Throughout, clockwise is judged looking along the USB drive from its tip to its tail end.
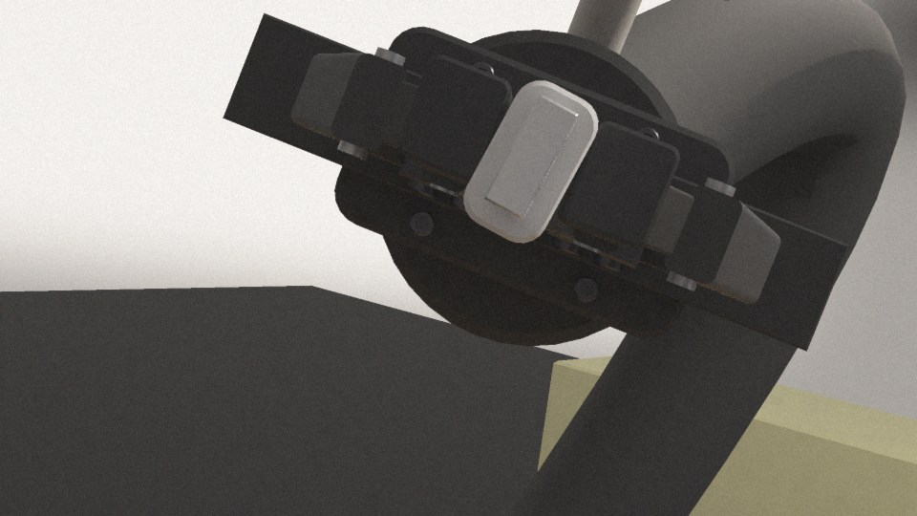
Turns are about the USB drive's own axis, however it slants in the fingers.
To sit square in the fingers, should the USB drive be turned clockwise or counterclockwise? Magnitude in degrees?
Counterclockwise, 7 degrees
